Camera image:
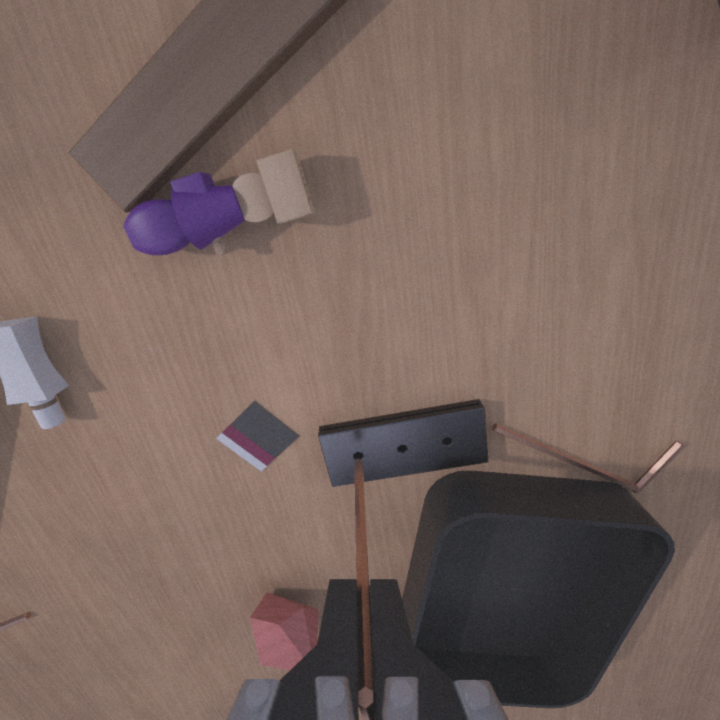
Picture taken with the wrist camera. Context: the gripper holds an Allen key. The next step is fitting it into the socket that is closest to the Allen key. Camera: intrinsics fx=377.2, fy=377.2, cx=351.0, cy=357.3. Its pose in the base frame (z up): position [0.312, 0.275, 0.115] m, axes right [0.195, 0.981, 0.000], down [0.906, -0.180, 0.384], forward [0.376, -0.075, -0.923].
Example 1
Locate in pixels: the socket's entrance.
[358, 456]
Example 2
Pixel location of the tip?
[358, 461]
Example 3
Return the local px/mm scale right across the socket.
2.4
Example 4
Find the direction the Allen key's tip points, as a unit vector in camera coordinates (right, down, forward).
[0.00, -0.38, 0.92]
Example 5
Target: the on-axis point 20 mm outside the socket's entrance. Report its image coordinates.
[359, 489]
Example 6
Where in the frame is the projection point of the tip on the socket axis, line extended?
[358, 469]
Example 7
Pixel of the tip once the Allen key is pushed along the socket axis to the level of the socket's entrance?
[358, 448]
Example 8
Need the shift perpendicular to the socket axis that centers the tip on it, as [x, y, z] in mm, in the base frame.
[3.8, -0.7, 0.0]
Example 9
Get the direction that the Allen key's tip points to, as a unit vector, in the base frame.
[0.00, 0.00, -1.00]
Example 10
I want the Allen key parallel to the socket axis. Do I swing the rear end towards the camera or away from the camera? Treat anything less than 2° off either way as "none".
none
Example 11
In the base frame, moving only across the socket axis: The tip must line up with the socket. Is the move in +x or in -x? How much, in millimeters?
+x, 3.8 mm
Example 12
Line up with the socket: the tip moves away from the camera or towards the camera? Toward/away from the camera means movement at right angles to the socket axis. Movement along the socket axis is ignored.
away
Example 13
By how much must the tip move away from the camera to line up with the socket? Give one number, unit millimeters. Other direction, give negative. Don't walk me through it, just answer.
3.9
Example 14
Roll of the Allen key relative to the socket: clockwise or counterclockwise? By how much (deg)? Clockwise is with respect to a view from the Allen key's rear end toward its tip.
Hard to tell from this view: somewhere between 5° clockwise and 28° counterclockwise. A closer look or another angle would help.
